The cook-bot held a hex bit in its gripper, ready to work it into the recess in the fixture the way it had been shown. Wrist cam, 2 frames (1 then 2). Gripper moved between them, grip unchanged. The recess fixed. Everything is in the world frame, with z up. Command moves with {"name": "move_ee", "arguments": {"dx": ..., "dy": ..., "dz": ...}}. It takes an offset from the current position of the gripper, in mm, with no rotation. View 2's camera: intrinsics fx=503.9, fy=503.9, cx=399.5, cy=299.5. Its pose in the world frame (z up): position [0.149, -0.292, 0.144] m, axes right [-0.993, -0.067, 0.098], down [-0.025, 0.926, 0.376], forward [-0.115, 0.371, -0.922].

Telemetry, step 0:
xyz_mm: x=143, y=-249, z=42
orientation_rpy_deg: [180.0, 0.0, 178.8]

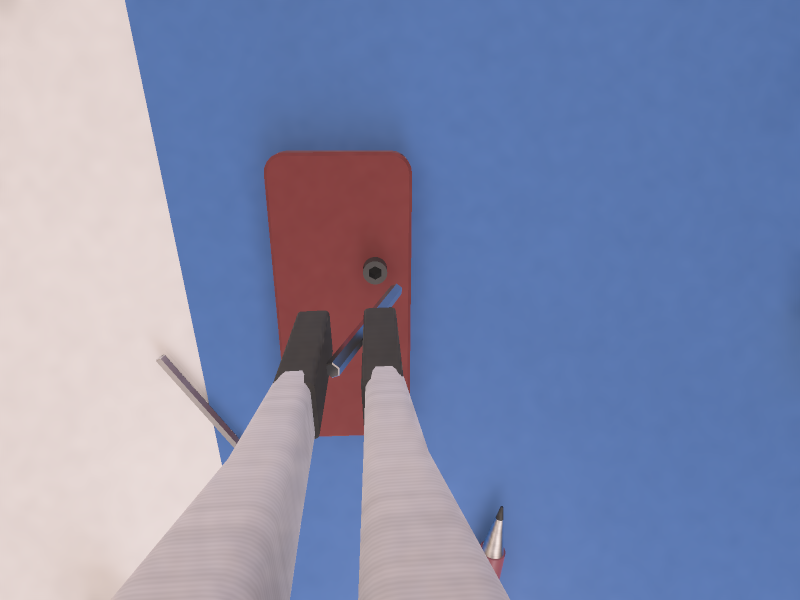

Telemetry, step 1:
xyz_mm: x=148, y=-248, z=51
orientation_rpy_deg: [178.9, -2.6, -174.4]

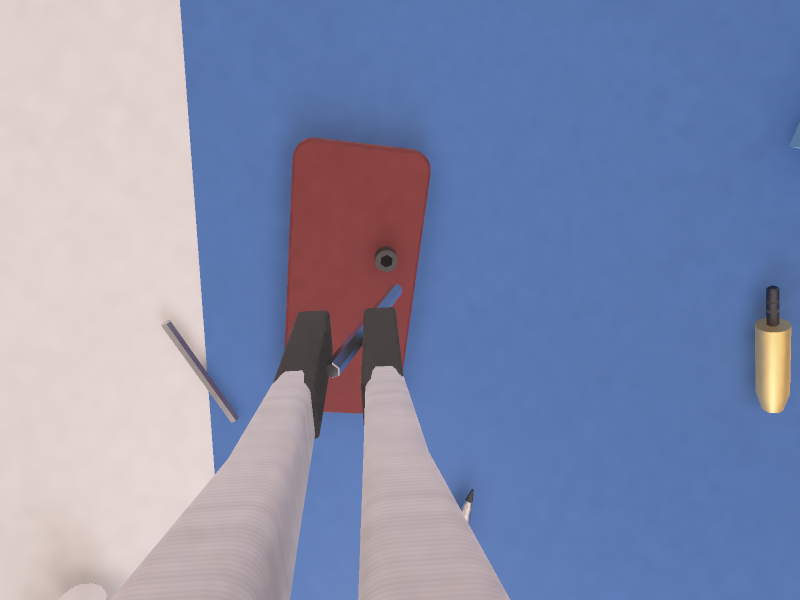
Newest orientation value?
[178.9, -2.6, -174.4]

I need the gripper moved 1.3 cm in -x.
{"name": "move_ee", "arguments": {"dx": -13, "dy": 0, "dz": 0}}

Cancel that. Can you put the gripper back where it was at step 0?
{"name": "move_ee", "arguments": {"dx": -5, "dy": -1, "dz": -9}}
